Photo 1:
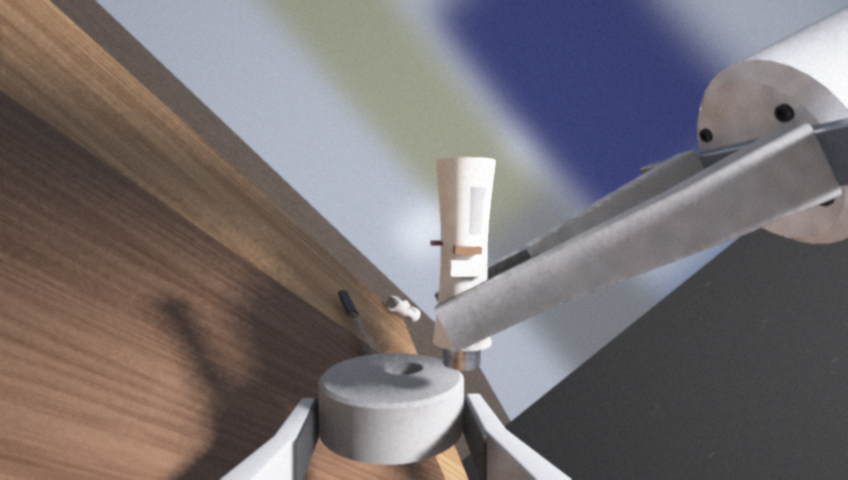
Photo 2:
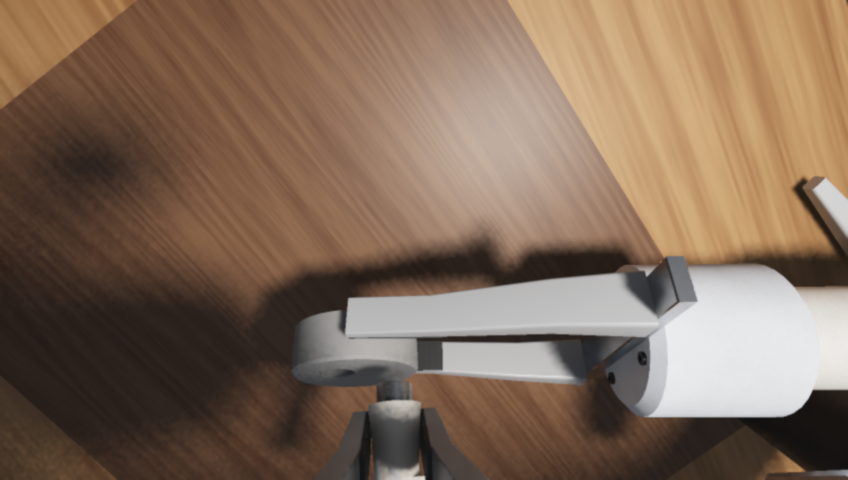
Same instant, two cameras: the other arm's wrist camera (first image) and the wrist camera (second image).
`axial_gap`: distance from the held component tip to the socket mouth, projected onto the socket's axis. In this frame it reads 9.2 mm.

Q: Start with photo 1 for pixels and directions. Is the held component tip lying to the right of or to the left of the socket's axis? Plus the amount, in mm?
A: 19.8 mm right
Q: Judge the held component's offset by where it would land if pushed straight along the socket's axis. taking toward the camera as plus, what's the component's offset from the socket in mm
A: +22.5 mm
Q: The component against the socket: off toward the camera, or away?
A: toward the camera
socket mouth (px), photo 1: [403, 367]
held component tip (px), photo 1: [461, 364]
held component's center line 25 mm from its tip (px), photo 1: [462, 285]
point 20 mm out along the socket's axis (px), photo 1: [403, 313]
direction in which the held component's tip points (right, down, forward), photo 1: [-0.01, 1.00, 0.07]
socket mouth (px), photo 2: [336, 373]
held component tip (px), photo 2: [393, 384]
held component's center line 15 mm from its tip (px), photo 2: [395, 430]
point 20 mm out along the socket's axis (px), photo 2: [335, 427]
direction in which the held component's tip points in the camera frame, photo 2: [-0.07, -0.87, 0.49]
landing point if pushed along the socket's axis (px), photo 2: [393, 357]
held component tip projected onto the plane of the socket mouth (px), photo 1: [461, 392]
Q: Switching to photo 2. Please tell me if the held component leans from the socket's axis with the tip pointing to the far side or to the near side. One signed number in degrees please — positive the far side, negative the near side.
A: 0
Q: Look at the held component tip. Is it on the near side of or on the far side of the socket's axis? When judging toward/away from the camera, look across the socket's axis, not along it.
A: near side
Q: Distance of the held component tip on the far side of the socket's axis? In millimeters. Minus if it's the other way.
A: -21.3
